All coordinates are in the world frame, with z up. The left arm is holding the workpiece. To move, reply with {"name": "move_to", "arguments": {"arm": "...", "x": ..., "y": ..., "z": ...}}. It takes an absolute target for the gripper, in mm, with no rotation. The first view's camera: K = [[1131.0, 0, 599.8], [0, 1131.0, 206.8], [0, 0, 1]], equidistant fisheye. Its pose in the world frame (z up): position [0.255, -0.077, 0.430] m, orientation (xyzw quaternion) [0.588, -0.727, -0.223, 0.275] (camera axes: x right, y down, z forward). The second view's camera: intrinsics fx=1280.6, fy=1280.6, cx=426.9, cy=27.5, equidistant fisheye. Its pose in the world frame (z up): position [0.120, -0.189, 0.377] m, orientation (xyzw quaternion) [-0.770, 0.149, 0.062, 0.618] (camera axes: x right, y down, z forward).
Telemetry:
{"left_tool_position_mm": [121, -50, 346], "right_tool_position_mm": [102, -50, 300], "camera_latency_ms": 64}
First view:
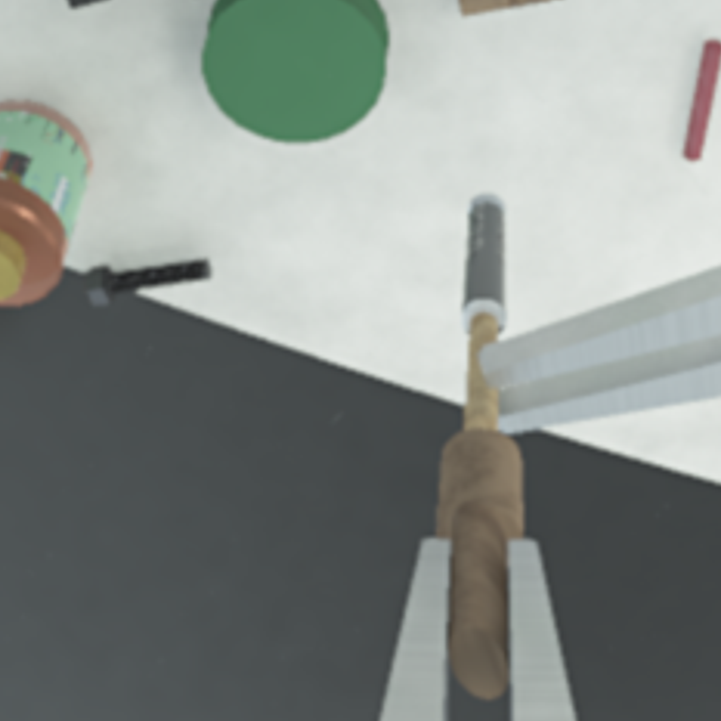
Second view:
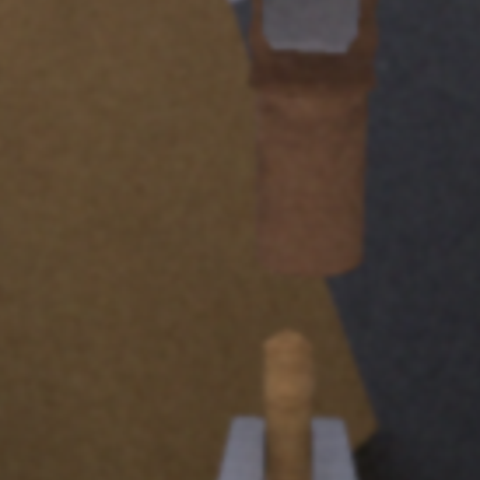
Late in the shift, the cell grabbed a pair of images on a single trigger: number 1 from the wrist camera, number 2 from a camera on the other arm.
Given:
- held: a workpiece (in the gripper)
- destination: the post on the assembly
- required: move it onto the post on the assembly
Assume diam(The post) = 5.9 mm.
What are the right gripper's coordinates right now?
[102, -50, 300]
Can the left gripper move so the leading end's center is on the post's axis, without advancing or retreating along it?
{"name": "move_to", "arguments": {"arm": "left", "x": 119, "y": -49, "z": 347}}
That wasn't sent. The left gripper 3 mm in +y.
{"name": "move_to", "arguments": {"arm": "left", "x": 121, "y": -47, "z": 346}}
